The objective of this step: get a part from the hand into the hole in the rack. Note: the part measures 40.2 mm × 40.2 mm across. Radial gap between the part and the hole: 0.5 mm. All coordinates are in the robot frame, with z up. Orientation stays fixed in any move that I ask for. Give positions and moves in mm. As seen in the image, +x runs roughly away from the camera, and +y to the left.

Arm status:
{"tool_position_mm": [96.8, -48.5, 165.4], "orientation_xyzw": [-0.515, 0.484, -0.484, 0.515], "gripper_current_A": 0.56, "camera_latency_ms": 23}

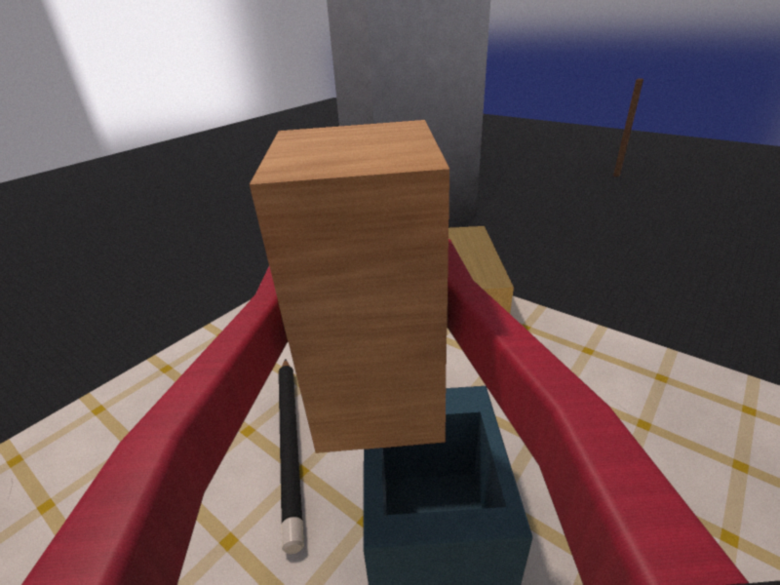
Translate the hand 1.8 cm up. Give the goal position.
[96.8, -48.5, 183.4]
